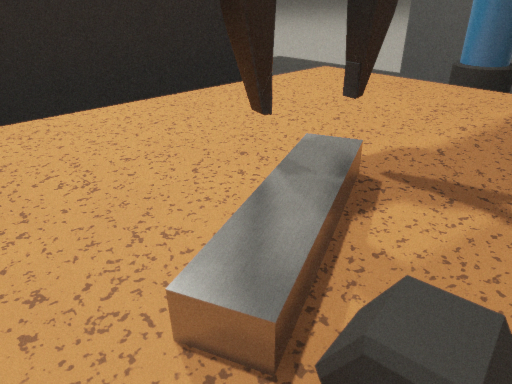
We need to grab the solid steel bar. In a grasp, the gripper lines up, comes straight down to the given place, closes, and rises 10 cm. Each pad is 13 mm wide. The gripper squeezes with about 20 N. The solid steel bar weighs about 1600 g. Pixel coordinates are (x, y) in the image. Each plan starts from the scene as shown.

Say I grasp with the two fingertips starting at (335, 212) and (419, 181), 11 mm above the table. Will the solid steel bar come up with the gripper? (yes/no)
no

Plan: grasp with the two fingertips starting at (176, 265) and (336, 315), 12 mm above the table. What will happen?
A finger hits the dumbbell on the way in.
